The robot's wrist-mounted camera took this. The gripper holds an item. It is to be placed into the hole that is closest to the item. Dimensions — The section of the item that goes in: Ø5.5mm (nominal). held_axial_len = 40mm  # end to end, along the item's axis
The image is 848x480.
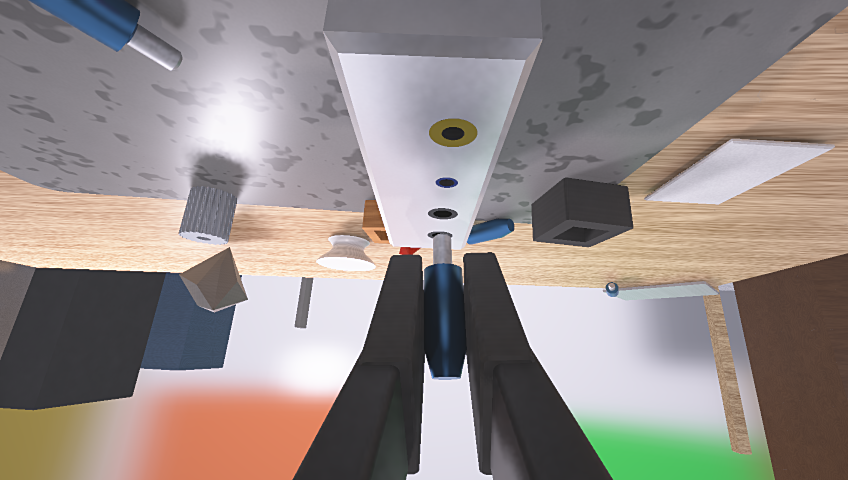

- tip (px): (441, 236)
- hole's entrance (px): (442, 213)
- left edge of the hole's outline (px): (433, 213)
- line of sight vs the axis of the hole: 68°
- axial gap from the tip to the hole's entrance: 7.3 mm
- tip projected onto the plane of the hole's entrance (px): (442, 213)
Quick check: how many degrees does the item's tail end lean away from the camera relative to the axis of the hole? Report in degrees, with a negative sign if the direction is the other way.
-9
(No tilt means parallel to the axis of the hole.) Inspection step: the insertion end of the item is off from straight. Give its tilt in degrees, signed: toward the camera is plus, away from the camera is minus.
-9°
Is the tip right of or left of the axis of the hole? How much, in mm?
0.0 mm
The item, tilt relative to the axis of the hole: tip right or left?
left
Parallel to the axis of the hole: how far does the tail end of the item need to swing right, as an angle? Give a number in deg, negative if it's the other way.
-3
